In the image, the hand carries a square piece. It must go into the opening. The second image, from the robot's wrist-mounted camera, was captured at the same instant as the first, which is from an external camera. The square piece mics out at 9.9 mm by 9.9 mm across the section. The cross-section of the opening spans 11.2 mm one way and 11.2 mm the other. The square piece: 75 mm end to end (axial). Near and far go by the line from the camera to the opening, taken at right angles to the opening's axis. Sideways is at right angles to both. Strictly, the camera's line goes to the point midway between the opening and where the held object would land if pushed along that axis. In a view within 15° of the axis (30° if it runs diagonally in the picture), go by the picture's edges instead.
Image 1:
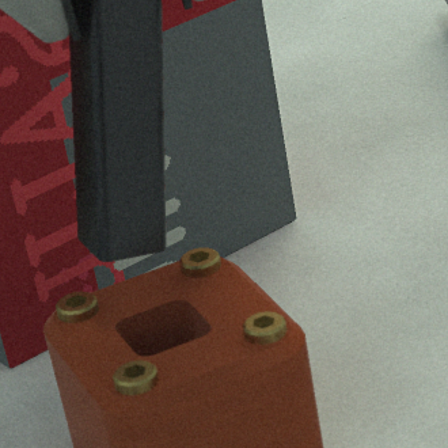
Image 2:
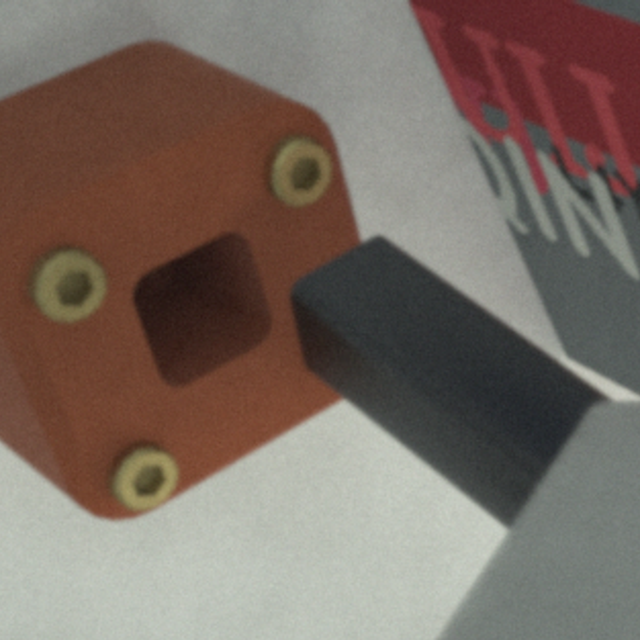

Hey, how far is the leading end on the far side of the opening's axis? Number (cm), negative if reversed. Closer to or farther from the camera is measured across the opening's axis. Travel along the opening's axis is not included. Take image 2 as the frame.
0.35
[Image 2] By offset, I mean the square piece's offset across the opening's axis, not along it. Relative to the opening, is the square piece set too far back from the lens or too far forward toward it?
Too far back from the lens, 3.5 mm.
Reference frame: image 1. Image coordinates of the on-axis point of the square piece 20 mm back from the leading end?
(117, 107)
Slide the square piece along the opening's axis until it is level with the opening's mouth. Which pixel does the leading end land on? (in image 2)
(273, 262)
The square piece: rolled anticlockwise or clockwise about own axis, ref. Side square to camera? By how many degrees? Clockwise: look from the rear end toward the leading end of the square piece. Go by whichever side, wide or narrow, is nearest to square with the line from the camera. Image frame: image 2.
31° clockwise
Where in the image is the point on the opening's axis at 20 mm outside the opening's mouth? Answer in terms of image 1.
(136, 202)
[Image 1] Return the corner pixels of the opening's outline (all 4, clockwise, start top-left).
(110, 323), (183, 296), (216, 331), (141, 359)
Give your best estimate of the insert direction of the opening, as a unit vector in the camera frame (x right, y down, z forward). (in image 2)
[-0.70, -0.40, 0.60]
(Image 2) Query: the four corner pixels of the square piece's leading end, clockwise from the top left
(286, 285), (385, 229), (400, 320), (306, 377)
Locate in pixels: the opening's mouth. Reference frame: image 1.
(163, 327)
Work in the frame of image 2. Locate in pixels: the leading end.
(346, 303)
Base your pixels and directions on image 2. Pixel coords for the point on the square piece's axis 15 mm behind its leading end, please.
(465, 394)
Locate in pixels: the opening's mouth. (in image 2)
(205, 310)
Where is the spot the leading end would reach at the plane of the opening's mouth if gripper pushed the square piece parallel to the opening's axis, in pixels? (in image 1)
(136, 307)
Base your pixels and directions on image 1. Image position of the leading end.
(122, 242)
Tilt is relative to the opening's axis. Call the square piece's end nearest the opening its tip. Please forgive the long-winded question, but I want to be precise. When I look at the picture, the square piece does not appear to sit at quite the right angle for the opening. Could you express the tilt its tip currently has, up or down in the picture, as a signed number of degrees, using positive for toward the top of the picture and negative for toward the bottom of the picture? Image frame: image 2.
+6°
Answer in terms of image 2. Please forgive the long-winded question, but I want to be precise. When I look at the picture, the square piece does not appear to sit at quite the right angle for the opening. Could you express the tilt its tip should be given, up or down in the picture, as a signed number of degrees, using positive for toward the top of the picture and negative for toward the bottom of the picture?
-6°
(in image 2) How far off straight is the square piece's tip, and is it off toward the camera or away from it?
8°, toward the camera
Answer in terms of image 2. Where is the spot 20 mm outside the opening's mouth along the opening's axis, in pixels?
(343, 396)
